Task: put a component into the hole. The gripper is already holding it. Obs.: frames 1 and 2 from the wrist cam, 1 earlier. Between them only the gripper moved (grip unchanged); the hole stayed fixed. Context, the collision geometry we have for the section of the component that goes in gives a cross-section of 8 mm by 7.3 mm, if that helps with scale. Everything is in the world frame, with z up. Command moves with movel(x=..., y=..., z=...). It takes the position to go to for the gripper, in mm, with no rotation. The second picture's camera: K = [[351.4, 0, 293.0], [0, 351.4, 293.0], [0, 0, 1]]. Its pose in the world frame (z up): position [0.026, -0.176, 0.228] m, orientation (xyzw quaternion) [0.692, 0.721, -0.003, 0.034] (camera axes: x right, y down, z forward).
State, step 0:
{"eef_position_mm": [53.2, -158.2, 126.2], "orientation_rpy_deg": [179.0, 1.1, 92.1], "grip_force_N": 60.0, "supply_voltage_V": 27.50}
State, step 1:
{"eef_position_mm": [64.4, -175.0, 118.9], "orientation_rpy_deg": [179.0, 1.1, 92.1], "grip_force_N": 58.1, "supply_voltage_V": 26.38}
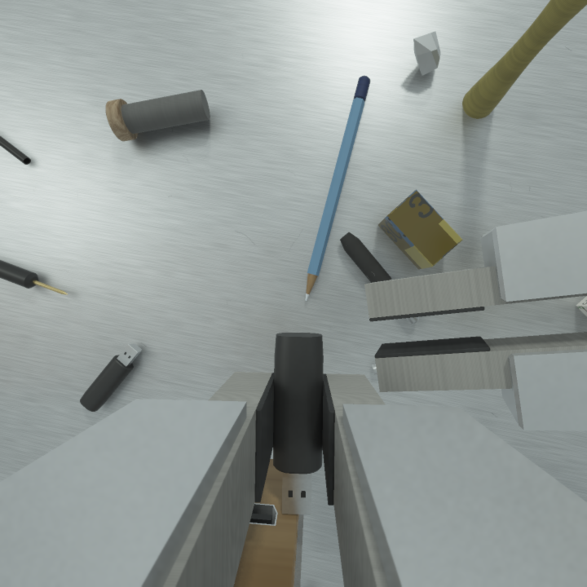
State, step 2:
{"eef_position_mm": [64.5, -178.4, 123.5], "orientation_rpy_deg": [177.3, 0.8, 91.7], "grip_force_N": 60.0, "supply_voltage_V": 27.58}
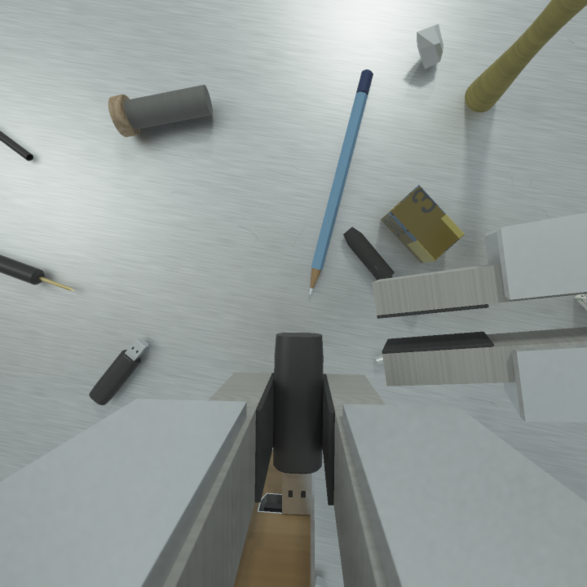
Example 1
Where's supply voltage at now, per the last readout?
27.58 V
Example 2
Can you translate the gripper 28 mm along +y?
movel(x=64.5, y=-150.4, z=123.5)
